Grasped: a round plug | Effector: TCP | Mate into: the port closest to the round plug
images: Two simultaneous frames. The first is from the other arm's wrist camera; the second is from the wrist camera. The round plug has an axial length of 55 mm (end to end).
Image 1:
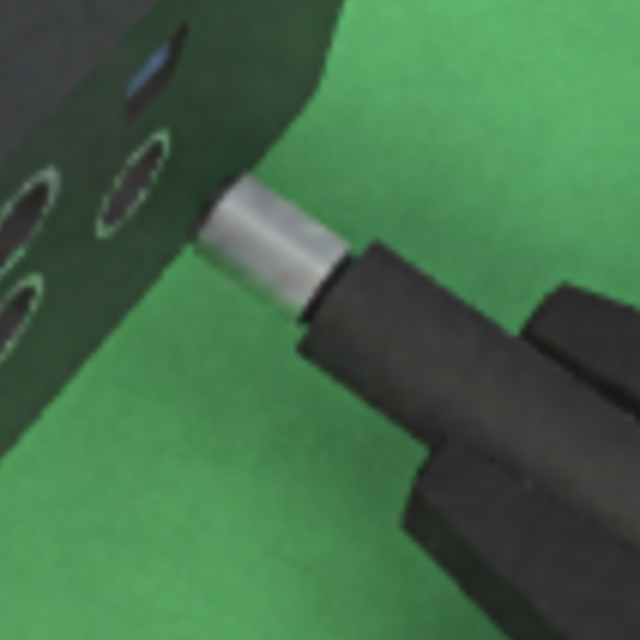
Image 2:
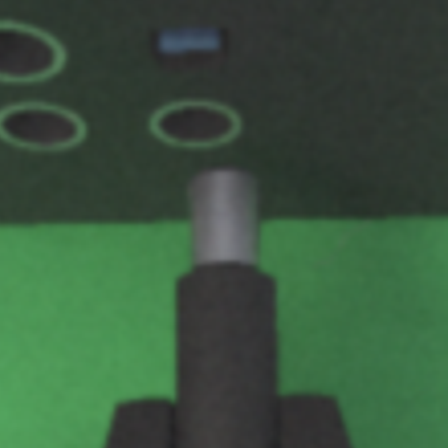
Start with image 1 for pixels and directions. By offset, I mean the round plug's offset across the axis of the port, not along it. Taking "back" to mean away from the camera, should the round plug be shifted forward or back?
forward
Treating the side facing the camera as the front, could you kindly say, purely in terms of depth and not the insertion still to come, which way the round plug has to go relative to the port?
Toward the front
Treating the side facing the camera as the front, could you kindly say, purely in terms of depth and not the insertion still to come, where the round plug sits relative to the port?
Behind it
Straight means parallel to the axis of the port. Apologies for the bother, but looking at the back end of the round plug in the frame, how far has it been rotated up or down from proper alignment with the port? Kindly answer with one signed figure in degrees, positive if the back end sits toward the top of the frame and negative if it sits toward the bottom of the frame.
-2°
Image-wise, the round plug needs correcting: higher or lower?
Lower
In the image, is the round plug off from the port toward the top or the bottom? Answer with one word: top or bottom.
top
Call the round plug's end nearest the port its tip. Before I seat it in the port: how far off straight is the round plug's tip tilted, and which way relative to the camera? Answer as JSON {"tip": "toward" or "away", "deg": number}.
{"tip": "toward", "deg": 3}
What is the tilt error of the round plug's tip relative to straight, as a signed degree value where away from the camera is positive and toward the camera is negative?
-3°
